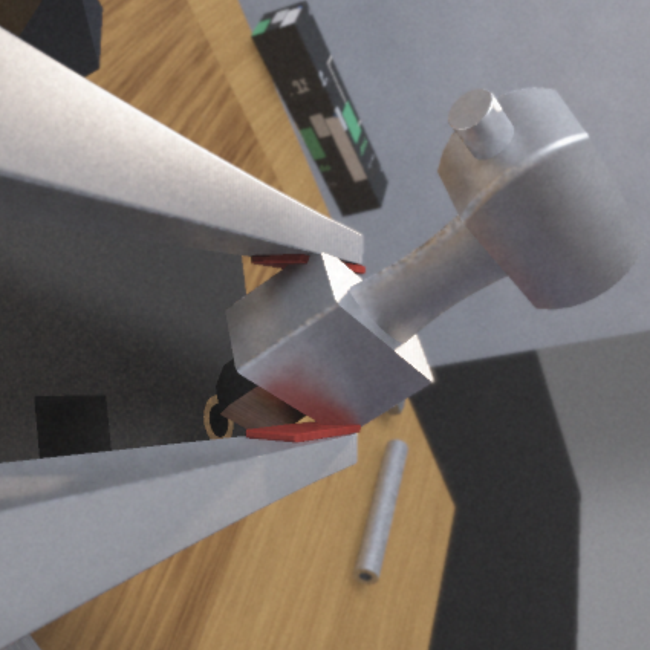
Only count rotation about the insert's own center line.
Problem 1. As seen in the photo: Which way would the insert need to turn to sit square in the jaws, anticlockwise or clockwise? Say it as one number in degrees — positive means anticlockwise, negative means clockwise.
30.7
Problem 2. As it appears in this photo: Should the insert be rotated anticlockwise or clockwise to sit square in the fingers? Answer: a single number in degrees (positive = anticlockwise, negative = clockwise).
30.7
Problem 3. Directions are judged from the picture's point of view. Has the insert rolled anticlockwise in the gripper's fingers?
no
